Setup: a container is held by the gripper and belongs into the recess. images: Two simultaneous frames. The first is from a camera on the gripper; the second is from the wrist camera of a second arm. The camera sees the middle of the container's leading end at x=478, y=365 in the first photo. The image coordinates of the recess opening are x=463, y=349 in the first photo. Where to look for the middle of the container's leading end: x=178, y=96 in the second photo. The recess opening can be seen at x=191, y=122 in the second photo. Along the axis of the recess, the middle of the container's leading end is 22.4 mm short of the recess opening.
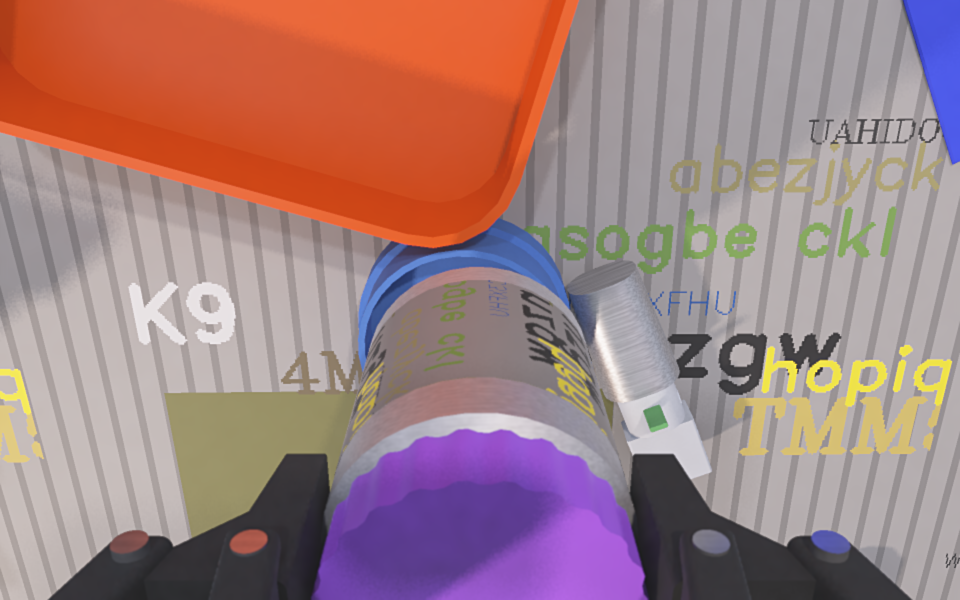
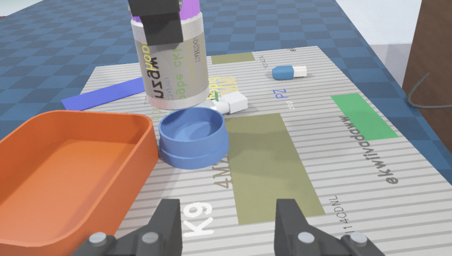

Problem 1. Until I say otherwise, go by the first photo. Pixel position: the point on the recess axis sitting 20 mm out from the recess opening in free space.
x=461, y=388
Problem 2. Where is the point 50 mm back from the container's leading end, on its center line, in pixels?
x=479, y=507
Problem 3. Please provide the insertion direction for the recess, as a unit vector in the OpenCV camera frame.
[0.00, -0.39, 0.92]
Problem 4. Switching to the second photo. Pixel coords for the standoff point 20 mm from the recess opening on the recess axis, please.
x=188, y=100
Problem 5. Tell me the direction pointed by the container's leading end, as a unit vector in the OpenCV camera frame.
[0.06, 0.84, 0.54]
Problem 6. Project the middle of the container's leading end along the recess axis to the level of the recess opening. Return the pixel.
x=182, y=121
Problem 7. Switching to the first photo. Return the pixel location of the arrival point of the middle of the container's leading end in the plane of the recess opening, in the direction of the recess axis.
x=478, y=323
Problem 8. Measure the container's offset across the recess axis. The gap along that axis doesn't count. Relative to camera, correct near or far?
Far
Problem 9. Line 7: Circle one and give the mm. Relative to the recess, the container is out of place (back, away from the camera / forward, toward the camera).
Forward, toward the camera, 7 mm
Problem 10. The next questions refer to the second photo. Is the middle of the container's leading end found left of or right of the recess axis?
Left
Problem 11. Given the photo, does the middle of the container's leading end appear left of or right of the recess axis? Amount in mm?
Left, 7 mm
